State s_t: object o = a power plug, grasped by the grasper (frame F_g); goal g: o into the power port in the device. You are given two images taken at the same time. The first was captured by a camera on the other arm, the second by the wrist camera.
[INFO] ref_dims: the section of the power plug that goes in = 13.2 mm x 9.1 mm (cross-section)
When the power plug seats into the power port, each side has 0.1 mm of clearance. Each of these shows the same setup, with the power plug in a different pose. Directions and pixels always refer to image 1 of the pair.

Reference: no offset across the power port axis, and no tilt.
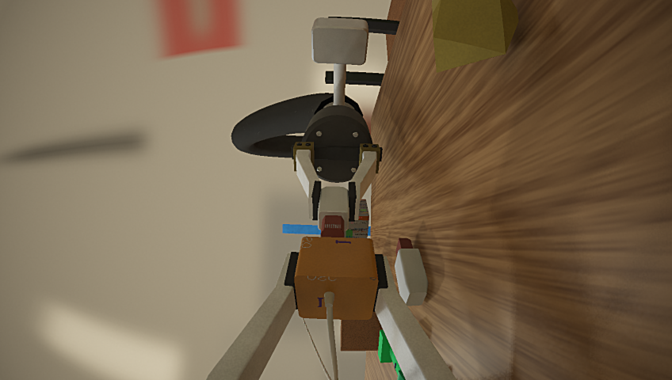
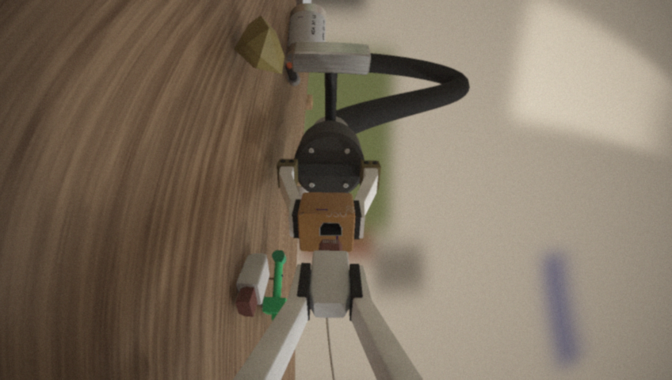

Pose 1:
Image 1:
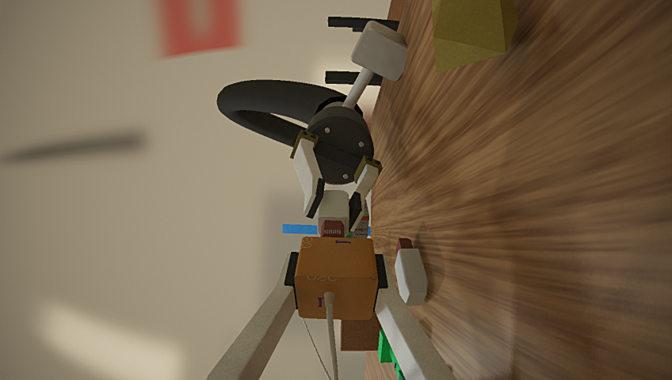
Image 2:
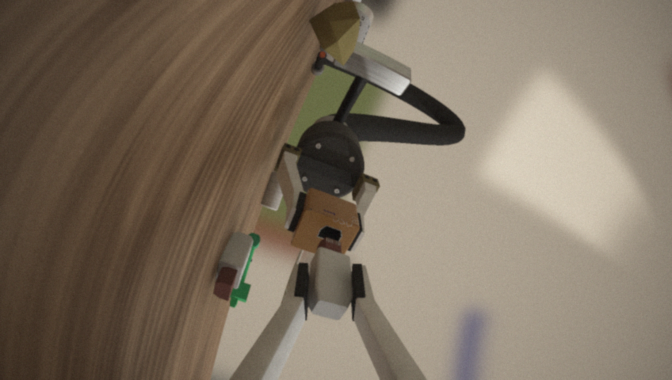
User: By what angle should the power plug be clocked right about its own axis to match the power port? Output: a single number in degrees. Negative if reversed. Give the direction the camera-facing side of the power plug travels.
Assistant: 0
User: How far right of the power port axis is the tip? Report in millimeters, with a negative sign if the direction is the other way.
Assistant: 0
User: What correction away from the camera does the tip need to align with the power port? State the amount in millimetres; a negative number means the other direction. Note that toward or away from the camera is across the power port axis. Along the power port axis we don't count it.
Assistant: 0

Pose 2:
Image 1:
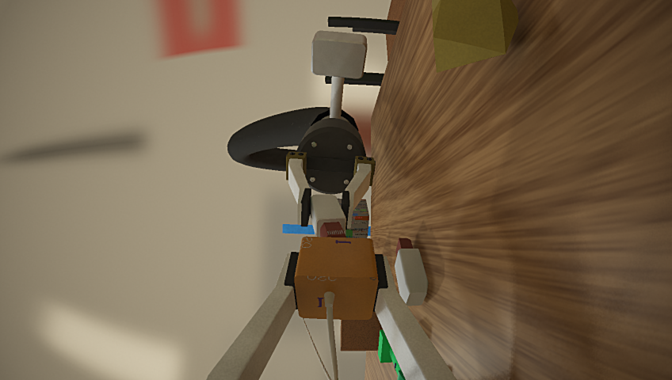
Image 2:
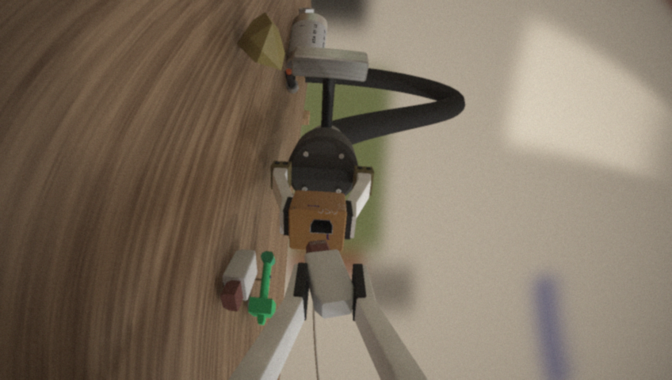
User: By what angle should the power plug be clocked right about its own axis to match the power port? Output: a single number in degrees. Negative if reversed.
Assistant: -3
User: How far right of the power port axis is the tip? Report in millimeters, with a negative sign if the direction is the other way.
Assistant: 2
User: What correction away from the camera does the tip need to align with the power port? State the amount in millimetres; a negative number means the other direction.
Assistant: -4

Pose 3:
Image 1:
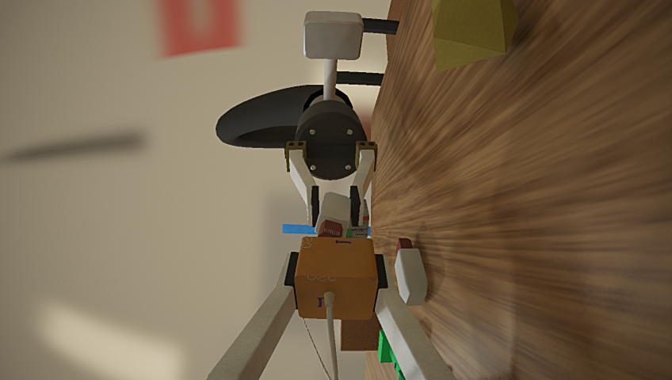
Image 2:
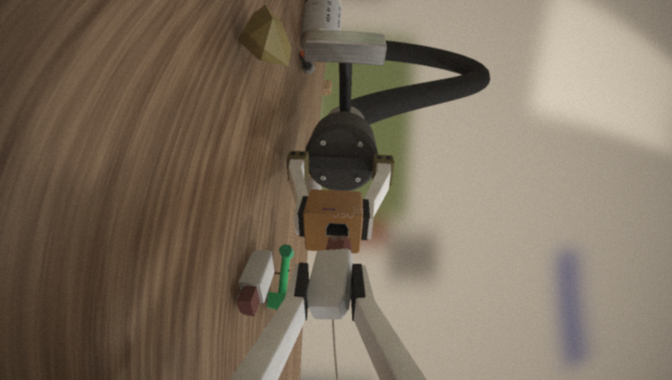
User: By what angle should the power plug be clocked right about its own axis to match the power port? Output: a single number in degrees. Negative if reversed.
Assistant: -14
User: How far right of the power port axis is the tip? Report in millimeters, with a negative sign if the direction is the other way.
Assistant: -2
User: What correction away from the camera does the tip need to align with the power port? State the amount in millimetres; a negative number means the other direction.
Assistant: 0

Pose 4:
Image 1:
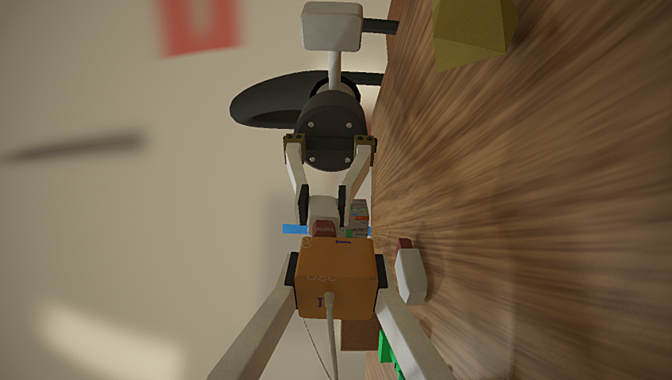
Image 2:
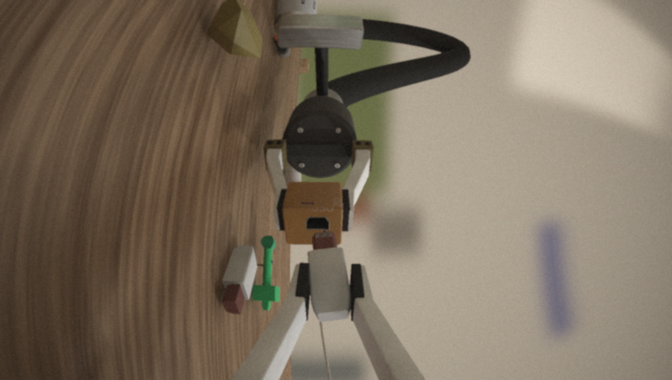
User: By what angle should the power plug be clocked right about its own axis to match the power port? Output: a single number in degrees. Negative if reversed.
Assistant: -4
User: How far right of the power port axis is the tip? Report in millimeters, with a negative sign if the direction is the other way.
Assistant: -4
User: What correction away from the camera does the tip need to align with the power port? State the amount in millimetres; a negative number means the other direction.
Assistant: 0
